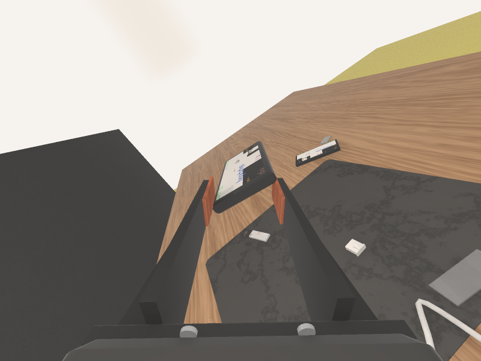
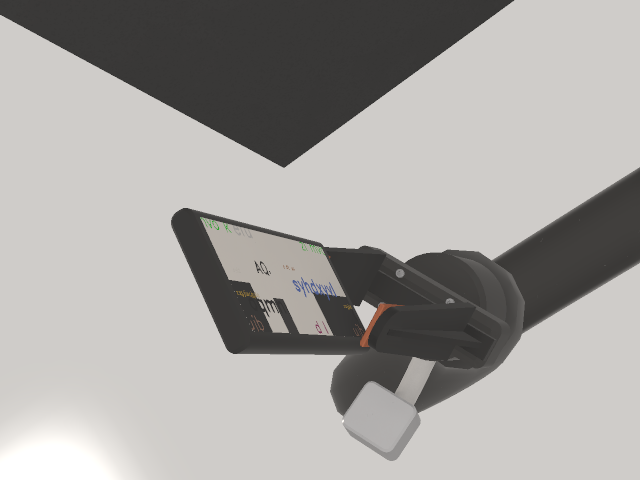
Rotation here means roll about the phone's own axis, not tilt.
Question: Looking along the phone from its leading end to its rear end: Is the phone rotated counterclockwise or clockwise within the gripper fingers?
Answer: clockwise

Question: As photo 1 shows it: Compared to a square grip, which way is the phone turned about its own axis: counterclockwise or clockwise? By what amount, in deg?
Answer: counterclockwise, 31.3°

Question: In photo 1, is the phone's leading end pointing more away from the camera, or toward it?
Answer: away

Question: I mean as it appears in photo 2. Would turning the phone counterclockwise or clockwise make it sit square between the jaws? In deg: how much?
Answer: counterclockwise, 31.3°
